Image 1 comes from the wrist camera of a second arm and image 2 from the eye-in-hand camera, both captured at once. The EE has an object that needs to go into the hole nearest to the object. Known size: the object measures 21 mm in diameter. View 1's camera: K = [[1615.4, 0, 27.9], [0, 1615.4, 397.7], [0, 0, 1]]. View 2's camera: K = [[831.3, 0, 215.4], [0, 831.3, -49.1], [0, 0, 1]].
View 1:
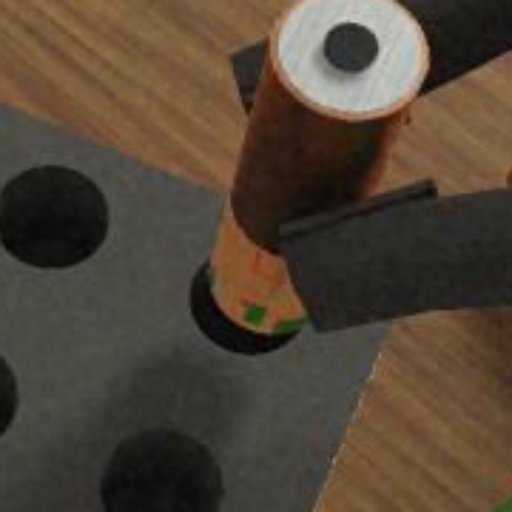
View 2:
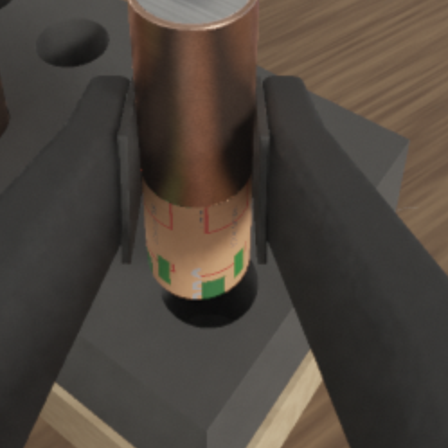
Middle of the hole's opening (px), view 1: [248, 300]
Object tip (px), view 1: [269, 279]
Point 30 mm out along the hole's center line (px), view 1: [273, 222]
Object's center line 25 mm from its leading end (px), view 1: [293, 210]
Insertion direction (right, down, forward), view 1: [-0.01, 0.36, 0.93]
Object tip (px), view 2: [198, 252]
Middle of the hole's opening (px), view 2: [208, 281]
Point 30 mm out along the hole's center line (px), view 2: [208, 192]
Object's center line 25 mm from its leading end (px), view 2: [196, 173]
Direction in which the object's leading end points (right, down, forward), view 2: [0.00, 0.81, 0.58]
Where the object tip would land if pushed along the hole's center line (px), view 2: [199, 287]
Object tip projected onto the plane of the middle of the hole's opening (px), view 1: [259, 309]
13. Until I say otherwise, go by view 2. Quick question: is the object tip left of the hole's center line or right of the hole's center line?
Left
